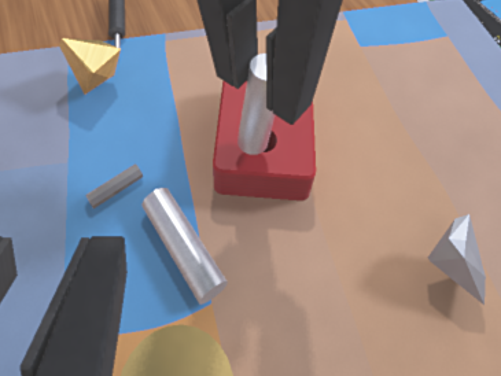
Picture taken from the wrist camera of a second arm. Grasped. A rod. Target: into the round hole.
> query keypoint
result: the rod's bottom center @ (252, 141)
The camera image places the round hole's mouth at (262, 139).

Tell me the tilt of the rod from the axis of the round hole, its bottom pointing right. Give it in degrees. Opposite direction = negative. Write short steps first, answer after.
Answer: Bottom at (252, 141)
30 mm back along its center line: (261, 97)
If it were straight, that would be at (255, 98)
The difference has a component of 5.9 px right
At about 2.61 px/mm, that's 5.9 / 2.61 = 2.3 mm
Its back end leans asin(2.3 / 30) = 4° that way, so its bottom points left
Answer: -4

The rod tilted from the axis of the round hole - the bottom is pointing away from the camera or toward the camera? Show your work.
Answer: Bottom at (252, 141)
30 mm back along its center line: (261, 97)
If it were straight, that would be at (255, 98)
The difference has a component of 2.1 px away from the camera
At about 2.06 px/mm, that's 2.1 / 2.06 = 1.0 mm
Its back end leans asin(1.0 / 30) = 2° that way, so its bottom points toward the camera
Answer: toward

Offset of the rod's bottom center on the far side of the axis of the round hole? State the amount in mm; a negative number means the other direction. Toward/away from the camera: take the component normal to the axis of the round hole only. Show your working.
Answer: Bottom at (252, 141), round hole at (262, 139)
Gap along the axis ≈ 8.6 mm
Pushed straight in, it lands at (251, 151)
Its miss has a component of 13.4 px toward the camera
Scale that way ≈ 1.92 px/mm
Offset = 13.4 / 1.92 = 7.0 mm
Answer: -7.0

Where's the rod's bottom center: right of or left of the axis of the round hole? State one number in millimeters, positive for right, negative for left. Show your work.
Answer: Bottom at (252, 141), round hole at (262, 139)
Gap along the axis ≈ 8.6 mm
Pushed straight in, it lands at (251, 151)
Its miss has a component of 9.6 px left
Scale that way ≈ 2.23 px/mm
Offset = 9.6 / 2.23 = 4.3 mm
Answer: -4.3
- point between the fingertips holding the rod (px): (262, 88)
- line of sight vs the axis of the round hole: 33°
